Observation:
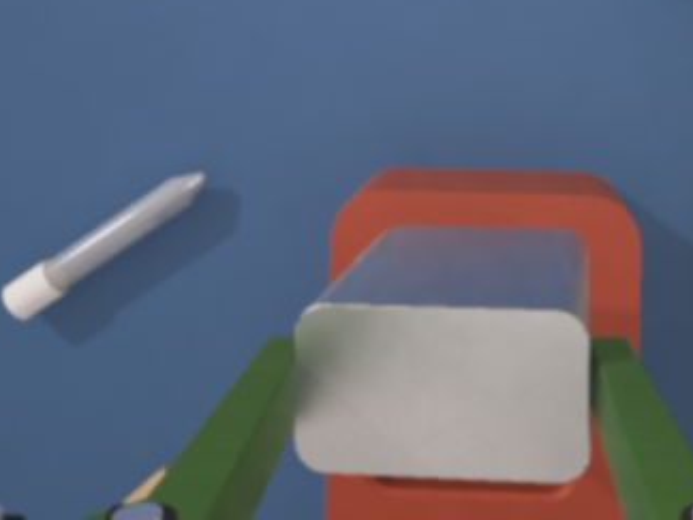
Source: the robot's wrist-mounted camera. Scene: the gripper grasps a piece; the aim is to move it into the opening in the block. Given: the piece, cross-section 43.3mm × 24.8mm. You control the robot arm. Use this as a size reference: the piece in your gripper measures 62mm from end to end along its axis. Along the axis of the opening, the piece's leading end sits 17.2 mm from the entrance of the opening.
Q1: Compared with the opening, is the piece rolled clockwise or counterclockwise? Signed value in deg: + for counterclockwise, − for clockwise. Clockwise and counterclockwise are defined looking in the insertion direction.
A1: 1.1
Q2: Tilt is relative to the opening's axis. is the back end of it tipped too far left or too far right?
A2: left
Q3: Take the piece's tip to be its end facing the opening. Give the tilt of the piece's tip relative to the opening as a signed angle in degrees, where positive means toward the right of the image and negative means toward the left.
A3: +3.6°
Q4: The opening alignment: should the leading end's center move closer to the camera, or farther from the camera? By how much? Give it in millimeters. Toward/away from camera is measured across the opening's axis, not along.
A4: 36.5 mm farther
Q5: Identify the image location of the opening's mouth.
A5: x=470, y=432
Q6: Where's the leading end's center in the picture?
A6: x=481, y=287
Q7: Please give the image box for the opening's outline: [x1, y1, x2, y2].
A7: [366, 369, 573, 497]
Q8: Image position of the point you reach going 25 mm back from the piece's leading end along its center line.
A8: x=467, y=322
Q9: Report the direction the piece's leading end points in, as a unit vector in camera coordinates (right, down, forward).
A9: [0.10, 0.01, 0.99]
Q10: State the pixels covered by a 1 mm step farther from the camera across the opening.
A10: 4.5
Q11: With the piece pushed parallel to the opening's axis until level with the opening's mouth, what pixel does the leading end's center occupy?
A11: x=483, y=268
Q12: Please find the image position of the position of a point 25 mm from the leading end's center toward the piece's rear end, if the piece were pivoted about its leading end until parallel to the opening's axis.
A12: x=476, y=323
